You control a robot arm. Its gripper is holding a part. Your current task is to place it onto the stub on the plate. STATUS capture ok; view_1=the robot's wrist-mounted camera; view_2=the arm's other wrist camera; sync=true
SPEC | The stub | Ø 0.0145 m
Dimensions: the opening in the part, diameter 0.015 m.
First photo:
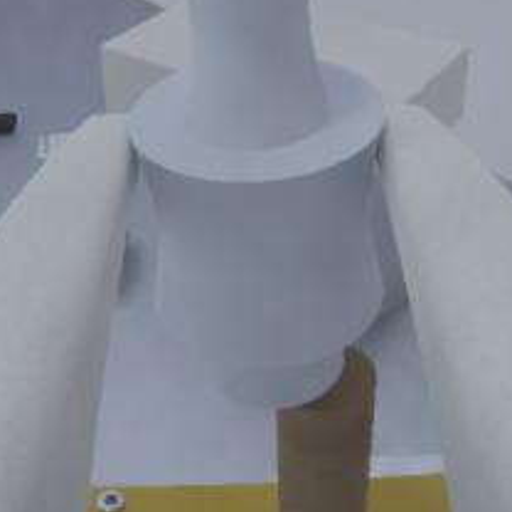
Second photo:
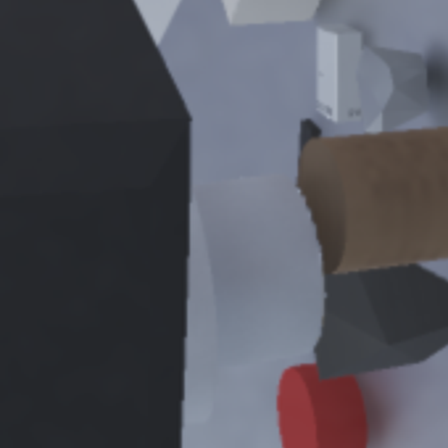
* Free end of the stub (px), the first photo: (326, 375)
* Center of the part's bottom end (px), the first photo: (273, 360)
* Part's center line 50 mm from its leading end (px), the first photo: (251, 39)
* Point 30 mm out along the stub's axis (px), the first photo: (329, 203)
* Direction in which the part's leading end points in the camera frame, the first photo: [0.06, 0.87, 0.50]
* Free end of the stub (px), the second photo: (320, 206)
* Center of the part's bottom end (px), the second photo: (293, 263)
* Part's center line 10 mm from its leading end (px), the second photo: (206, 276)
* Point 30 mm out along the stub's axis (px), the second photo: (42, 237)
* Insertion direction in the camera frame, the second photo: [0.99, -0.11, 0.04]
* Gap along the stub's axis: 2.2 mm
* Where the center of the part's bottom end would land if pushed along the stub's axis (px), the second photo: (311, 261)
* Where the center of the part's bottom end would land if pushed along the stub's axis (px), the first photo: (274, 371)

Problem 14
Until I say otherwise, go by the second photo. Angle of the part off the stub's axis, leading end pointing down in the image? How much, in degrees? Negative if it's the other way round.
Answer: -2

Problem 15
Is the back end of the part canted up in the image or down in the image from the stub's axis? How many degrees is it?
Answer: Down, 2°

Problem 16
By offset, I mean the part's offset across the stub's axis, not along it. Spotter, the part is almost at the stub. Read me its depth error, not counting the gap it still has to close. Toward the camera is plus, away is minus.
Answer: -4.8 mm

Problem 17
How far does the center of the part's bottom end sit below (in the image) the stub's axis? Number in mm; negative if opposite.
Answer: 5.8

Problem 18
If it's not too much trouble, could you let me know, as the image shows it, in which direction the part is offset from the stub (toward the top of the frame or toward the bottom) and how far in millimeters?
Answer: Toward the bottom of the frame, 5.8 mm

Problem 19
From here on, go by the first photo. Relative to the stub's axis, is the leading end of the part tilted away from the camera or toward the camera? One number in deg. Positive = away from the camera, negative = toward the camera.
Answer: 0
